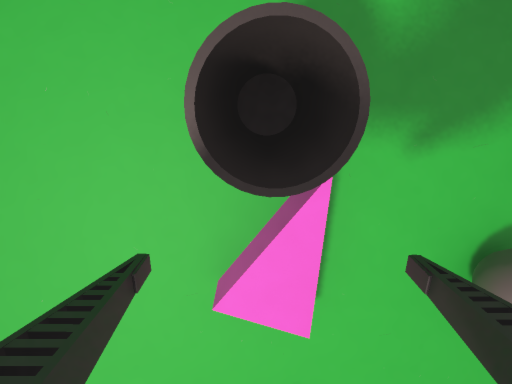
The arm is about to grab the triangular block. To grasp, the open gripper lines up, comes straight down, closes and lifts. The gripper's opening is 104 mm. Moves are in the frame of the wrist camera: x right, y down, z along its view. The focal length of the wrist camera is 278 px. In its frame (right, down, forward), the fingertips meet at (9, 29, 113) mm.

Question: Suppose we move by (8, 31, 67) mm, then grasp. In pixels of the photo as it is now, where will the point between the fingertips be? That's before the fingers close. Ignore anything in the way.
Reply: (282, 283)

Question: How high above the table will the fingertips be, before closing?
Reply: 35 mm

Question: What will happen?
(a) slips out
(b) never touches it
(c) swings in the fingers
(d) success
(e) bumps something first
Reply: b

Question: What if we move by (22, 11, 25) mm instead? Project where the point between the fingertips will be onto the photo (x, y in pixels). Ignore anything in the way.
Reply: (319, 271)

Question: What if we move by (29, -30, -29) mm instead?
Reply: (382, 186)
